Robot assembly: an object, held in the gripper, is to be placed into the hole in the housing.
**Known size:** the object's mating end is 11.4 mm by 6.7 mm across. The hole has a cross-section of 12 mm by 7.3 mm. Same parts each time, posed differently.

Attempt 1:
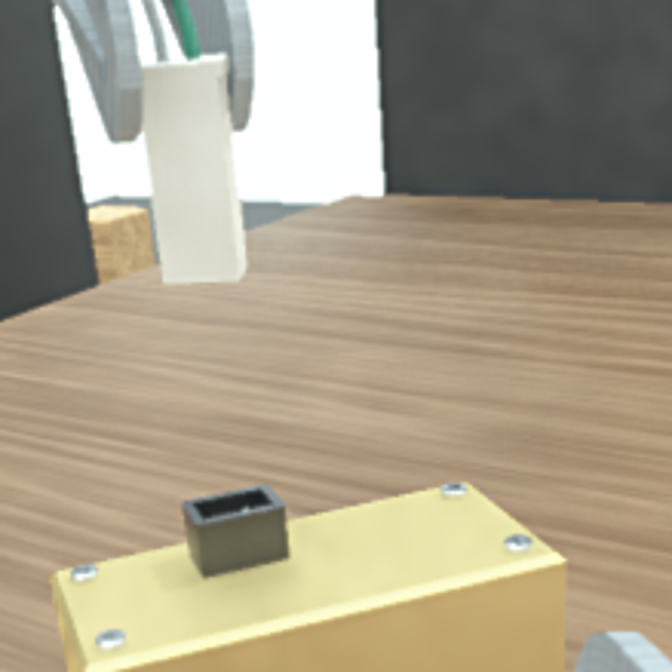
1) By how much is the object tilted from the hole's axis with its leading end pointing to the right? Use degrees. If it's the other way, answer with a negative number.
0
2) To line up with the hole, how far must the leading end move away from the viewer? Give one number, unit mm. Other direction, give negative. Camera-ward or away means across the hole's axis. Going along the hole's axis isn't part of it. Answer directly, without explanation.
-0.2
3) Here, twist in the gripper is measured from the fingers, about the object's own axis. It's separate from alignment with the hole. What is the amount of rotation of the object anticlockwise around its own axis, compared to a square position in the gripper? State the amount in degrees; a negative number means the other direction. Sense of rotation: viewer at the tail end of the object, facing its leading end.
-26
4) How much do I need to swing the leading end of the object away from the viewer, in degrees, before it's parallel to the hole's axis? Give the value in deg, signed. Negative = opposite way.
-2
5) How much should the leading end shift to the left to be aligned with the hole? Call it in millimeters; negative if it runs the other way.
0.1
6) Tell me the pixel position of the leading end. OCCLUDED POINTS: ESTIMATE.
[206, 277]
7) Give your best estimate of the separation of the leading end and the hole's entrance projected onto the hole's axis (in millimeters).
36.7

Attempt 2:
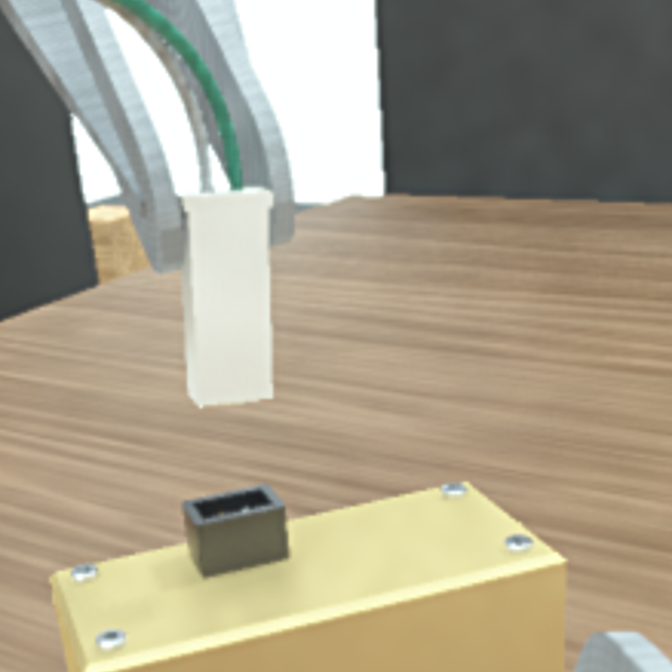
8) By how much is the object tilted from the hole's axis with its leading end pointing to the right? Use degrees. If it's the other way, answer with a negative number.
-4
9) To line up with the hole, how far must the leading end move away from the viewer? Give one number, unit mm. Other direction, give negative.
5.5
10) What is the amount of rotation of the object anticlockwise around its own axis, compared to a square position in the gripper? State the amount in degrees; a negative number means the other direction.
0
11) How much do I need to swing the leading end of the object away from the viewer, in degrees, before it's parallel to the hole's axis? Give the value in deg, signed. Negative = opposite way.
3
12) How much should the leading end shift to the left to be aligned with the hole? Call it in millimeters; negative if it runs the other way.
1.5
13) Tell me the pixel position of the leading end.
[230, 398]
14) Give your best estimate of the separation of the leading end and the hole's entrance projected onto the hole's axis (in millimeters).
19.7

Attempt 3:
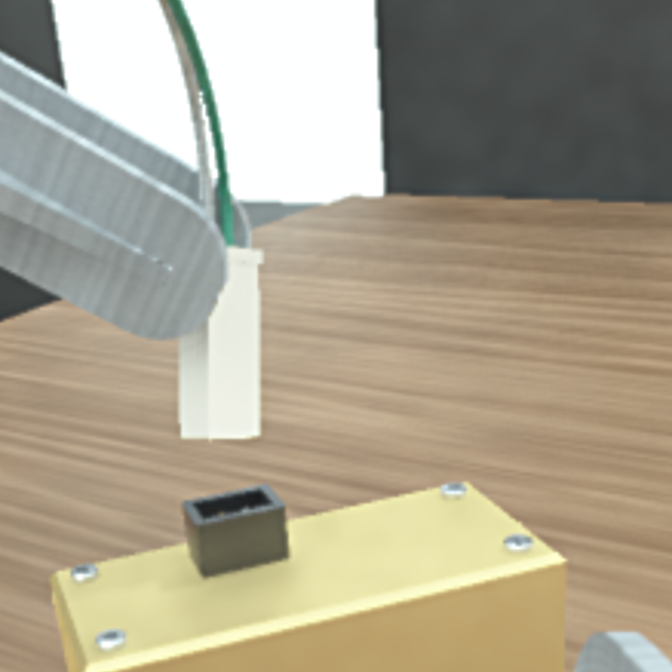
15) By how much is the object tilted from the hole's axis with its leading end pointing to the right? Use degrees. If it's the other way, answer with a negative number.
-6
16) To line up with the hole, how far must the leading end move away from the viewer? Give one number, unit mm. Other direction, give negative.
-5.3
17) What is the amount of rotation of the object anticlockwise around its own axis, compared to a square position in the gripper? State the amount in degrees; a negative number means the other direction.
-32
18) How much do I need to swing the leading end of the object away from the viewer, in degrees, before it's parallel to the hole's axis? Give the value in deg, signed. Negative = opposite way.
19
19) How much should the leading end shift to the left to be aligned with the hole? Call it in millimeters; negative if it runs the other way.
-0.7
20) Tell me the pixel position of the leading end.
[220, 438]
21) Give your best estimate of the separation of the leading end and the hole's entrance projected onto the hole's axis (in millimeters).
9.5
